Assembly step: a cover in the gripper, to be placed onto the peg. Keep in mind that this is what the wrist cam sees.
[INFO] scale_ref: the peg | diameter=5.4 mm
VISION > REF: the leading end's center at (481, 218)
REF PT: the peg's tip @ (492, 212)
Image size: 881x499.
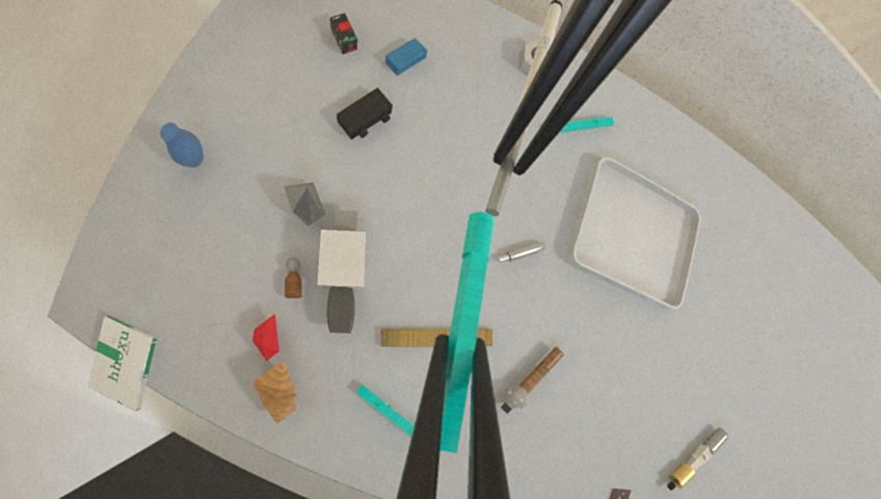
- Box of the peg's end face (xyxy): [485, 208, 499, 216]
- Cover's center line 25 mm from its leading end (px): (471, 281)
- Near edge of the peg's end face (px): (493, 209)
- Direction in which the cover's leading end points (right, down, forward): [0.17, -0.88, 0.43]
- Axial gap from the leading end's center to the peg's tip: 3.4 mm
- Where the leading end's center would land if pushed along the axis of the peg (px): (484, 210)
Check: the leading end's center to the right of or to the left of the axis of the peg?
Left
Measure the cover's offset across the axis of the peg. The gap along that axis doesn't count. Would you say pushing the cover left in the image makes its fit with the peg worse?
Yes
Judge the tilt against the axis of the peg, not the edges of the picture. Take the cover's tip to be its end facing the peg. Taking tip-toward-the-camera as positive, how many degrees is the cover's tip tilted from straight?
-3 degrees
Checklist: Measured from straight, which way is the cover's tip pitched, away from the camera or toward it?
The tip is pitched 3° away from the camera.
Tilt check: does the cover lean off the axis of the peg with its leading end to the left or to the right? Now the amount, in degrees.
9 degrees left
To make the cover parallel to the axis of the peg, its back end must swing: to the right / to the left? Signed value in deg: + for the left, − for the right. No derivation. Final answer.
9
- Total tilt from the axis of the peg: 9 degrees
